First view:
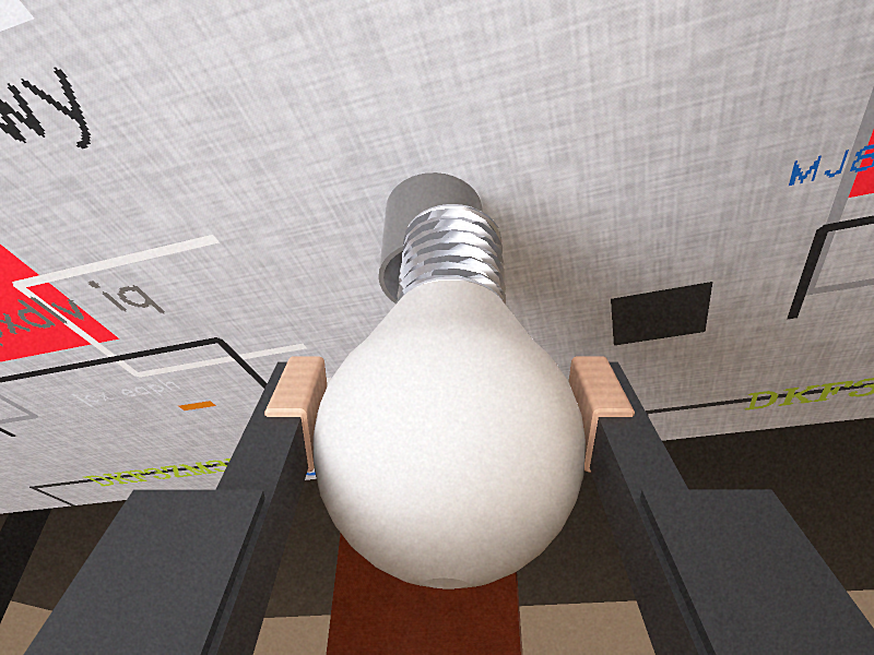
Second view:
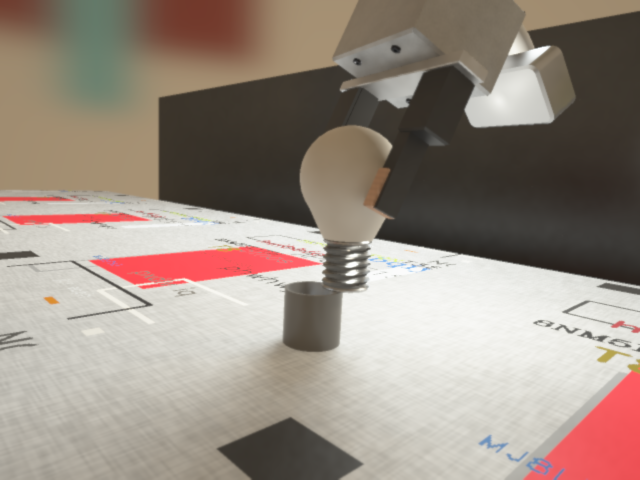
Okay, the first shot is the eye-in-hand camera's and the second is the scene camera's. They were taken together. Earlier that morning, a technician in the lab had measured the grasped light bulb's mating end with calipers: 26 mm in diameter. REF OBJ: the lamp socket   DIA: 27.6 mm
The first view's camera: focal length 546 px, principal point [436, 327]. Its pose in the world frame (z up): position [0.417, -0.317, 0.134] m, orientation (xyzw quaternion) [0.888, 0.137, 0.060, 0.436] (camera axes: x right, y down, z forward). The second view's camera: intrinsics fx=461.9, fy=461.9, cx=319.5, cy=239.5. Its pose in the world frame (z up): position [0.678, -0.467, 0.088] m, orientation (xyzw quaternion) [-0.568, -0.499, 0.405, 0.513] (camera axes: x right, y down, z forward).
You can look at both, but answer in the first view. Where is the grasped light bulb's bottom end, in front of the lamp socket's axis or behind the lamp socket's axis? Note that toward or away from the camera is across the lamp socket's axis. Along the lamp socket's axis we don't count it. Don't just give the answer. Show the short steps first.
The first view: leading end at [452, 240], lamp socket at [432, 280]
The second view: leading end at [345, 287], lamp socket at [313, 288]
Let g be the gap along the axis, d the offset away from the first view's camera, and s the offset to the right in the first view
s ≈ 5.4 mm
In the first view it looks -10.5 mm out along the axis: 0.73 g + 0.68 d - 0.02 s = -10.5
In the second view it looks 1.0 mm out along the axis: 0.97 g - 0.11 d - 0.22 s = 1.0
Solving: g = 0.5 mm, d = -15.8 mm
Answer: In front
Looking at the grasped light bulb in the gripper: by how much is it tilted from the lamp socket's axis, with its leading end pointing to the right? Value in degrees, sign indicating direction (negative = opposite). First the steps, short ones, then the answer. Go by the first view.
Leading end at [452, 240]
50 mm back along its center line: [449, 410]
If it were straight, that would be at [453, 410]
The difference has a component of 4.6 px to the left
At about 4.91 px/mm, that's 4.6 / 4.91 = 0.9 mm
Its rear end leans asin(0.9 / 50) = 1° that way, so its leading end points to the right
Answer: 1
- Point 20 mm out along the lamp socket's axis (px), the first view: [431, 336]
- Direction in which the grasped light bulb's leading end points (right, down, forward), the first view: [0.03, -0.79, 0.61]
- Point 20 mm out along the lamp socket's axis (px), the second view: [315, 250]
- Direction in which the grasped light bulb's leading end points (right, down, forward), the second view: [-0.04, 0.99, 0.13]
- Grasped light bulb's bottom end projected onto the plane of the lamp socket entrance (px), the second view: [345, 288]
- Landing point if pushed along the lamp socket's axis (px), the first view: [452, 239]
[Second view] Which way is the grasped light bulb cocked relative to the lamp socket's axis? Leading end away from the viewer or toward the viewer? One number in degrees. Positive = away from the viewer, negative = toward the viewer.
-1
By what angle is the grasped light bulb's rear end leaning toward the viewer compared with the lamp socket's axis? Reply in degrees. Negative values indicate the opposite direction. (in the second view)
-1
